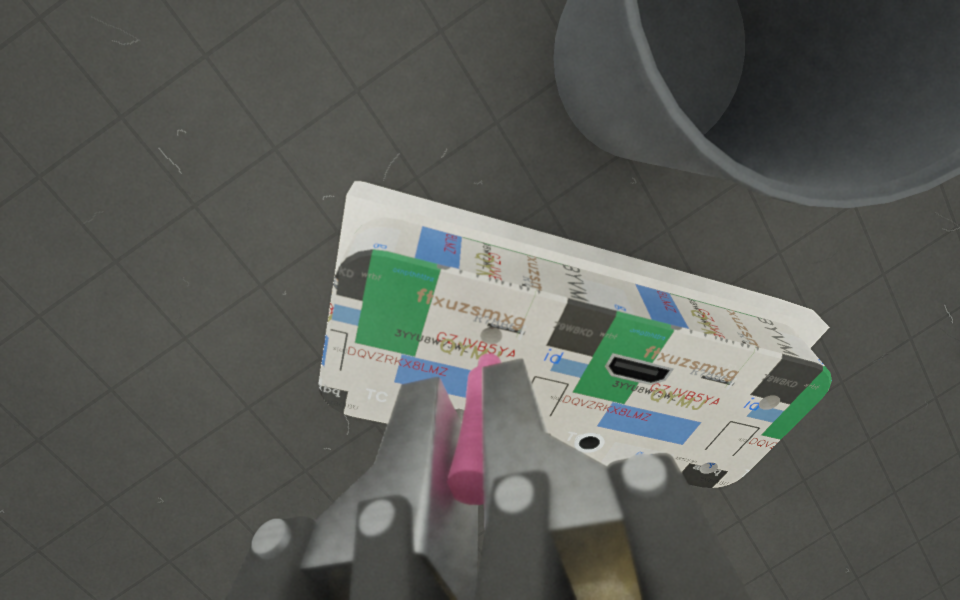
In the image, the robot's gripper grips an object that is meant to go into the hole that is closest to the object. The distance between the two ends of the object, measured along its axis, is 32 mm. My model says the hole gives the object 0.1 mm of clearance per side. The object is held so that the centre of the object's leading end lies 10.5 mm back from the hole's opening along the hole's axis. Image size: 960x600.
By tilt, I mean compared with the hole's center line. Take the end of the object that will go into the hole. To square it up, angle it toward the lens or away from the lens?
Toward the lens

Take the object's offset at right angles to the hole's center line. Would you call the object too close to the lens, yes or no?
Yes

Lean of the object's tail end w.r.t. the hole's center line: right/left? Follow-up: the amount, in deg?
Left, 5°

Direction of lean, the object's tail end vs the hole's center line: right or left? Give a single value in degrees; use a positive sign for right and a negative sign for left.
-5

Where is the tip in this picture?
[489, 362]

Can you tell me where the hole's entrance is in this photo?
[491, 335]

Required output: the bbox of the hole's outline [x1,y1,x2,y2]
[480, 327, 502, 344]

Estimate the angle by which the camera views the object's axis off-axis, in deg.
37°

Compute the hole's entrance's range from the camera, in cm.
11.1 cm

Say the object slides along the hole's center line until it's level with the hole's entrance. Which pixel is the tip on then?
[489, 330]

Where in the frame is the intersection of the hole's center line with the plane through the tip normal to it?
[491, 367]
